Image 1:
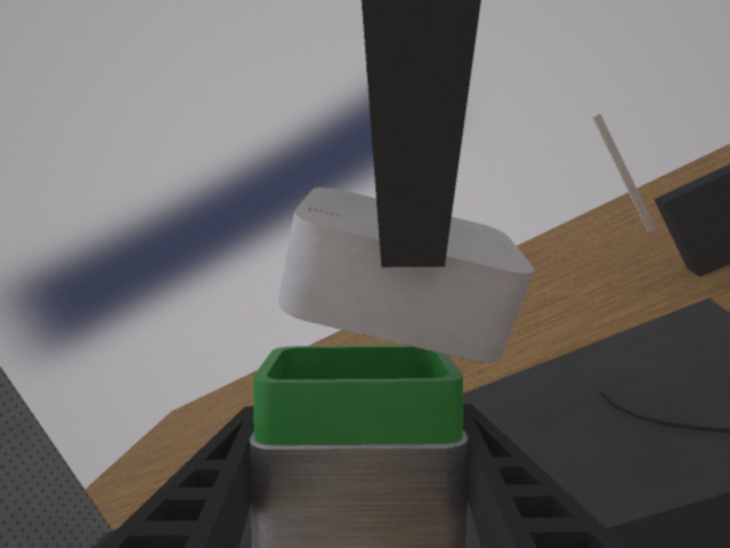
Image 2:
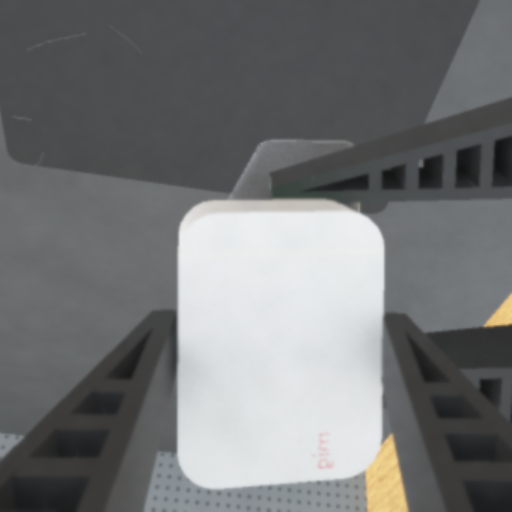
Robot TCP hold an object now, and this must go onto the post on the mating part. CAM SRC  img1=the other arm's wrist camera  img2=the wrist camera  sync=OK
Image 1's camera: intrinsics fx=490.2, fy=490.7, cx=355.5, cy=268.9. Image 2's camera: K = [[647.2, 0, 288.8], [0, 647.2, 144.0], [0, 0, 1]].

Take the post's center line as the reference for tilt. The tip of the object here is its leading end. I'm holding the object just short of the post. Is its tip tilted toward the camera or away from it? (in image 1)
Away from the camera.
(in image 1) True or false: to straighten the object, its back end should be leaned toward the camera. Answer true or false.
false
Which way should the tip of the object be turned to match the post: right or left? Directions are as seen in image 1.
Right
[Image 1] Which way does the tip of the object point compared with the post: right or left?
Left
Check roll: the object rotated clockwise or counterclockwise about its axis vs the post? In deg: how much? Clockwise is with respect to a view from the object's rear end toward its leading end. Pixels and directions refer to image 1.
2 degrees clockwise
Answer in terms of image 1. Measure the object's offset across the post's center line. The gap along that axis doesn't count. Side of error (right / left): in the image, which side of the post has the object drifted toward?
Right
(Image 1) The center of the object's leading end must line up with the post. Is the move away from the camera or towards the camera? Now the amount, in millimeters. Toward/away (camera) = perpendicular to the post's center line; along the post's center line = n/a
1.7 mm towards
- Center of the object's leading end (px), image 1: (390, 304)
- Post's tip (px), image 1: (357, 361)
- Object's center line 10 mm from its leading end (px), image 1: (399, 269)
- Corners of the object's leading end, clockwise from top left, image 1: (302, 256), (478, 298), (508, 370), (270, 313)
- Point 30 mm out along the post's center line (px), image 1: (356, 247)
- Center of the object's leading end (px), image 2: (268, 316)
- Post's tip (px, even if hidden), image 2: (282, 316)
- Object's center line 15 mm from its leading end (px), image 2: (277, 336)
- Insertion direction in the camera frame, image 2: [0.11, -0.27, 0.96]
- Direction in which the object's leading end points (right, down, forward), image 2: [-0.17, -0.03, 0.99]
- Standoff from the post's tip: 14.7 mm
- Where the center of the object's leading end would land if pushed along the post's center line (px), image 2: (276, 286)
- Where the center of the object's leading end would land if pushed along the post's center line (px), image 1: (390, 359)
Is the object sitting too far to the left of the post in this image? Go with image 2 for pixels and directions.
Yes
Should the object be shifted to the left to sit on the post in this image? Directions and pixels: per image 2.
No
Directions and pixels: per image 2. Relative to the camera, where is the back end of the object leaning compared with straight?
Toward the camera
